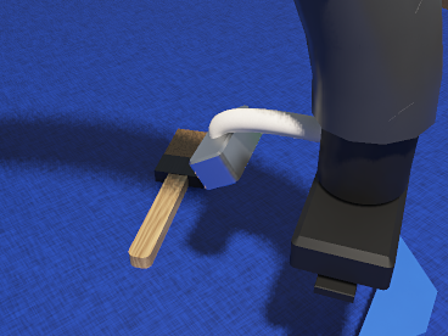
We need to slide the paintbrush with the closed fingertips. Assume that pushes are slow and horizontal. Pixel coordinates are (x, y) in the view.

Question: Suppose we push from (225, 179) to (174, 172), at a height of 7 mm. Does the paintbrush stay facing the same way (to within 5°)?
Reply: No
